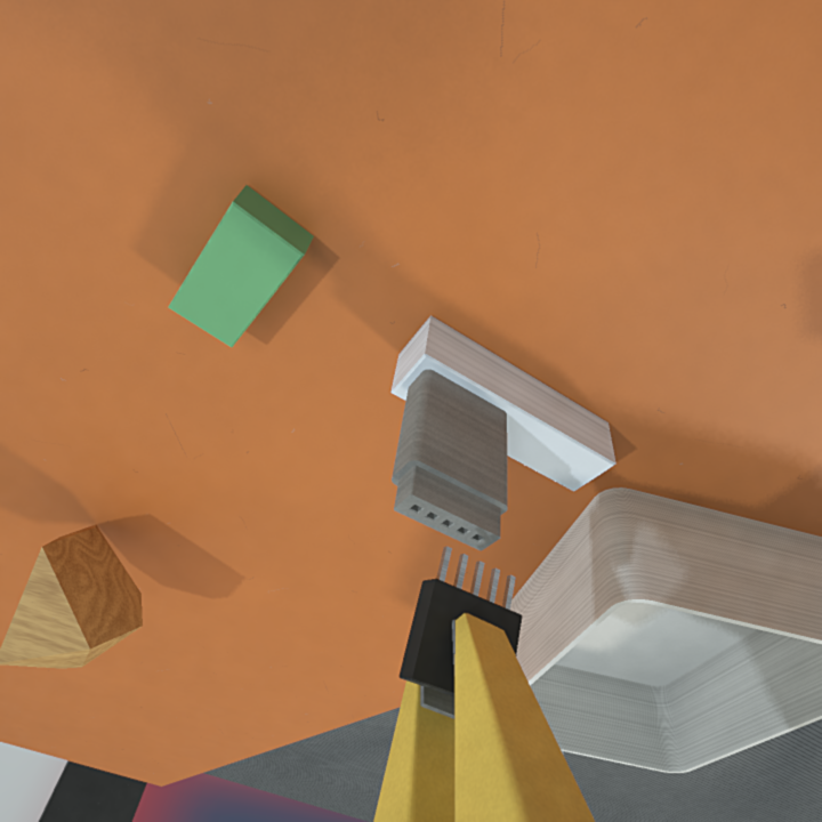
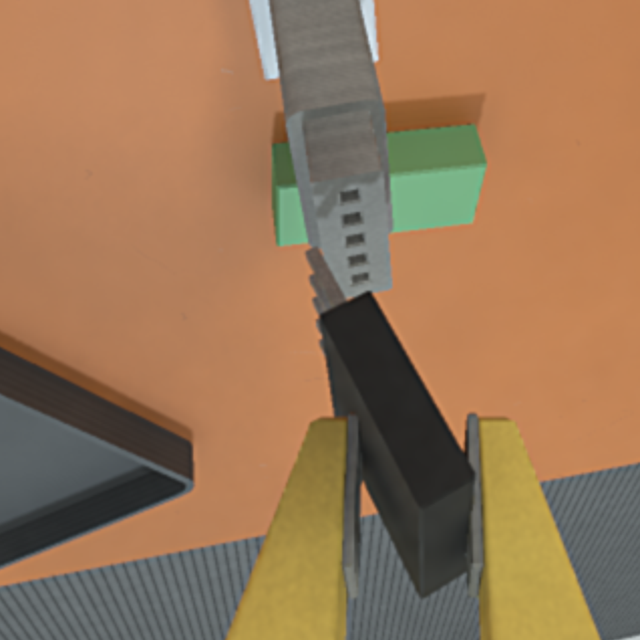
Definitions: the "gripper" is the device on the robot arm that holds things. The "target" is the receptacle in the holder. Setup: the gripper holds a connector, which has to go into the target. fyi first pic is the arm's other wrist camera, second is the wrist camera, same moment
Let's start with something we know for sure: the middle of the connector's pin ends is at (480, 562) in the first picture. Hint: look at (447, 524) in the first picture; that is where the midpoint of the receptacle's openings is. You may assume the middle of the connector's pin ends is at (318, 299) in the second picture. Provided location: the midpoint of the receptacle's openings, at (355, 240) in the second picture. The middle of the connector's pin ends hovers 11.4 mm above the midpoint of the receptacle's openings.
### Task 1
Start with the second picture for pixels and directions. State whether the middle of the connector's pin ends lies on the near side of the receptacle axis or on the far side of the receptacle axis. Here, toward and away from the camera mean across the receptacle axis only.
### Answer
near side
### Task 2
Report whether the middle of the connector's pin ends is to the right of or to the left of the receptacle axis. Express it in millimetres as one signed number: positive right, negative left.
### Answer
-5.8
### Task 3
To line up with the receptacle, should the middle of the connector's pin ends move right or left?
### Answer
right
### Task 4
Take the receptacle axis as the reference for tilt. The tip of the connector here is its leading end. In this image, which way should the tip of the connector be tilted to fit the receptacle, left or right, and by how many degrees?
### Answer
Right, 17 degrees
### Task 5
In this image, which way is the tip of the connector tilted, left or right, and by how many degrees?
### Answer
Left, 17 degrees
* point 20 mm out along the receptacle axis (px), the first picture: (441, 592)
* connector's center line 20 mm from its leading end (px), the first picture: (464, 644)
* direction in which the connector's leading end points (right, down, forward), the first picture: [0.25, -0.84, 0.49]
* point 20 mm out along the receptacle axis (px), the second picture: (381, 382)
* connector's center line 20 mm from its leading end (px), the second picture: (395, 445)
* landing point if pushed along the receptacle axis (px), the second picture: (306, 219)
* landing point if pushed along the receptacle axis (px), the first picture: (481, 524)
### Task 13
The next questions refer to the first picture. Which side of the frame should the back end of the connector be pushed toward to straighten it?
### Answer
Right
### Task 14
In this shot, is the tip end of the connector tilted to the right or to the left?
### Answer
It's tilted to the right.
